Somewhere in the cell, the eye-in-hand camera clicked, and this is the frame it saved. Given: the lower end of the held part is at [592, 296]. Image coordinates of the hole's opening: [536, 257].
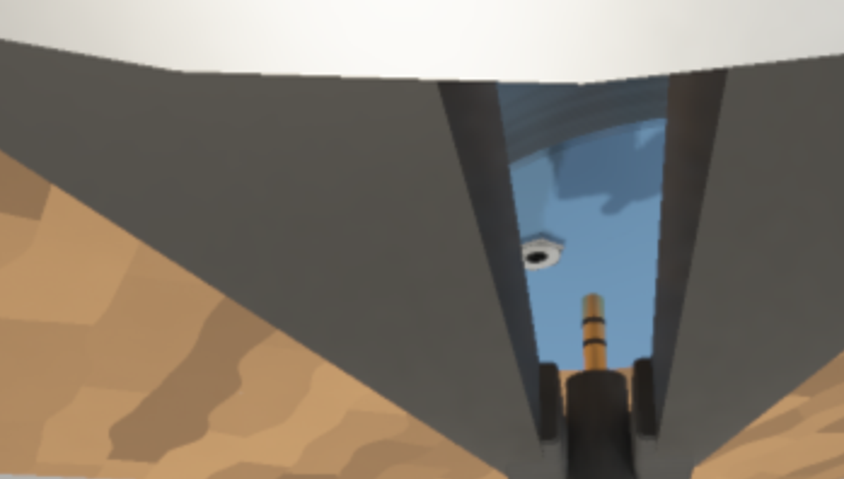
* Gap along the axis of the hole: 10 mm
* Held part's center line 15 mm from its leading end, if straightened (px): [607, 389]
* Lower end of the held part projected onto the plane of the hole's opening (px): [582, 236]

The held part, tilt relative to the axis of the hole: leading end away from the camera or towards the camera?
Away

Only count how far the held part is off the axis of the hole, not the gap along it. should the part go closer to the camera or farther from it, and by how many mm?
farther from the camera, 4 mm

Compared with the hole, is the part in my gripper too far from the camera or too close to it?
It's too close to the camera.

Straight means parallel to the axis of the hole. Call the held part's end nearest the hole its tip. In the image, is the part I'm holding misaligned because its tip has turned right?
Yes
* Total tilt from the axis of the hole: 7°
